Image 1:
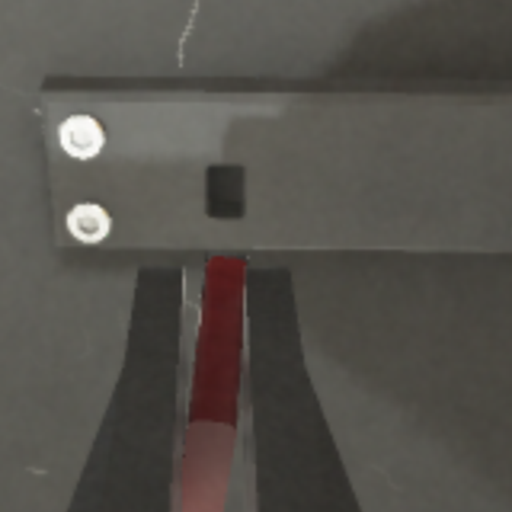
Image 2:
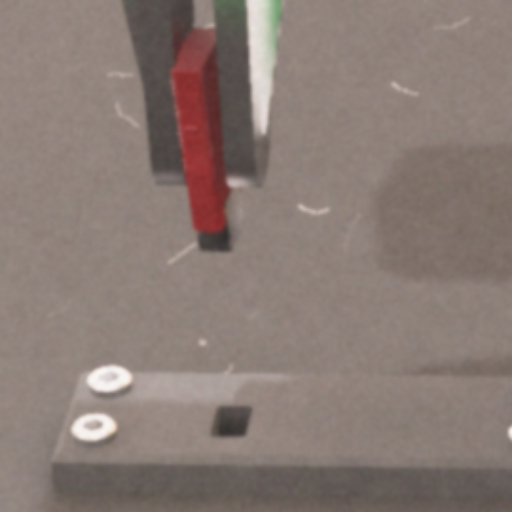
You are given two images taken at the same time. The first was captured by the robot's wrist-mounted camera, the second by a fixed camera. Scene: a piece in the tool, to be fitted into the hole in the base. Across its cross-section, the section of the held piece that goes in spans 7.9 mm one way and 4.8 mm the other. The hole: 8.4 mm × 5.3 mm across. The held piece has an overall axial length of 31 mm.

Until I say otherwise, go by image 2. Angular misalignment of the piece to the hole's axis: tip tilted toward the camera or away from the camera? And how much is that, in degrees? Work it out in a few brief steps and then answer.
If it were straight, the piece would be seen about 61° from end-on
It's seen about 60° from end-on
Its tail end leans 61 - 60 = 1° toward the camera, so its tip points away from the camera
So: away, 1°
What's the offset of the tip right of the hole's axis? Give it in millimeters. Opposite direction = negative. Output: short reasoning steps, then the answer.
Tip at (222, 238), hole at (231, 421)
Gap along the axis ≈ 28.4 mm
Pushed straight in, it lands at (235, 405)
Its miss has a component of 5.6 px right
Scale that way ≈ 6.85 px/mm
Offset = 5.6 / 6.85 = 0.8 mm
So: 0.8
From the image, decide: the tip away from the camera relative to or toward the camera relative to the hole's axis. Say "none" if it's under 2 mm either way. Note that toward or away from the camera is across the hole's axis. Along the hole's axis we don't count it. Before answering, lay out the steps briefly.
Image 2: tip at (222, 238), hole at (231, 421)
Image 1: tip at (224, 279), hole at (226, 192)
Let g be the gap along the axis, d the offset away from image 2's camera, and s the offset to the right in image 2
s ≈ 0.8 mm
In image 2 it looks 26.2 mm out along the axis: 0.85 g + 0.53 d = 26.2
In image 1 it looks 9.9 mm out along the axis: 0.48 g - 0.86 d - 0.17 s = 9.9
Solving: g = 28.3 mm, d = 4.1 mm
So: away
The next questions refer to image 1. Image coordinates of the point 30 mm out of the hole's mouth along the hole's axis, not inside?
(223, 317)
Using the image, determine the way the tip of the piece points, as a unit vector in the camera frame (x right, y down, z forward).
[0.06, -0.63, 0.77]
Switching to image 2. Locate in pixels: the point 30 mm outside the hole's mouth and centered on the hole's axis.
(216, 242)
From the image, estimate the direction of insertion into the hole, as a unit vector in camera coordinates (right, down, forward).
[0.02, 0.87, 0.50]
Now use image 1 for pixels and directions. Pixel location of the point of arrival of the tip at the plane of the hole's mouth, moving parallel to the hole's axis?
(226, 165)
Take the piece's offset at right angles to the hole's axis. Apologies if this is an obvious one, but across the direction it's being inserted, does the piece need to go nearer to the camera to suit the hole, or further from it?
further
